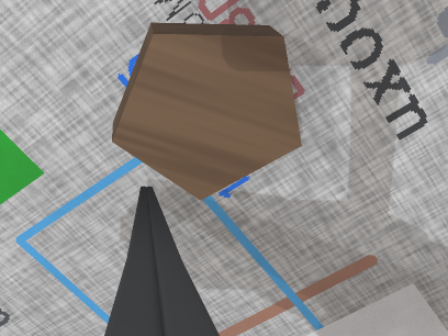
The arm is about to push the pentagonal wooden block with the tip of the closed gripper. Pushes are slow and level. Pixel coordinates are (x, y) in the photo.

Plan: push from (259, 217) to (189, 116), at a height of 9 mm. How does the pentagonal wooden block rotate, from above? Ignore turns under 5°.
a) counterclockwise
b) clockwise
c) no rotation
b
